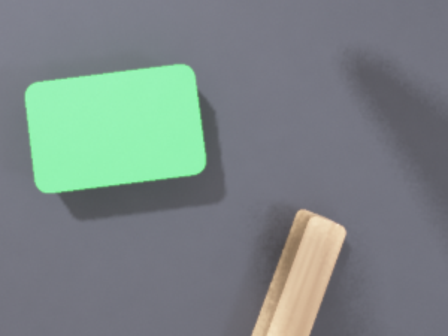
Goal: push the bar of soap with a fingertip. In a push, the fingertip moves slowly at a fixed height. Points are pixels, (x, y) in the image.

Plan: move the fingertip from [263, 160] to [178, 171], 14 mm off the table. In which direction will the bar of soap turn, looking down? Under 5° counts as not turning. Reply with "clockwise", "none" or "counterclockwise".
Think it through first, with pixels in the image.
In the image, it goes mostly left.
The center of mass is at [116, 127].
The push's line passes below the center of mass.
Pushing left, below the center of mass, turns it clockwise.
Answer: clockwise
